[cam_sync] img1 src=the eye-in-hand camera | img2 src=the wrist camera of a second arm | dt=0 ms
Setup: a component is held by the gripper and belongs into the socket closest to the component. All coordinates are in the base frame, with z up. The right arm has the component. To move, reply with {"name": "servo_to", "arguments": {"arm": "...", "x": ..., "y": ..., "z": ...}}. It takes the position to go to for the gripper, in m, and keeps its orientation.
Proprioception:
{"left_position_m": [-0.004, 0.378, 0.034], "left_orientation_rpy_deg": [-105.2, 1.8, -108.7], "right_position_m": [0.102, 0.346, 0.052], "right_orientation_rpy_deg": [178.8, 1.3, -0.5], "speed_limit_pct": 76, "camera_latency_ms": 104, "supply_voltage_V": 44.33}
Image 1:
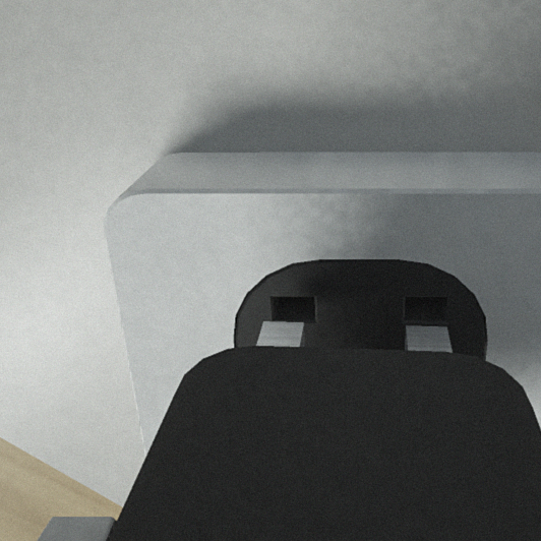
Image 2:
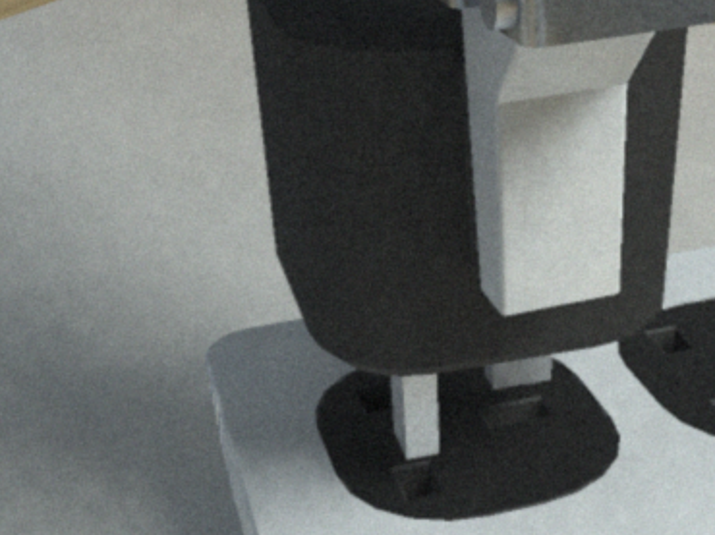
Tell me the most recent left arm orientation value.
[-105.2, 1.8, -108.7]
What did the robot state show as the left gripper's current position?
[-0.004, 0.378, 0.034]
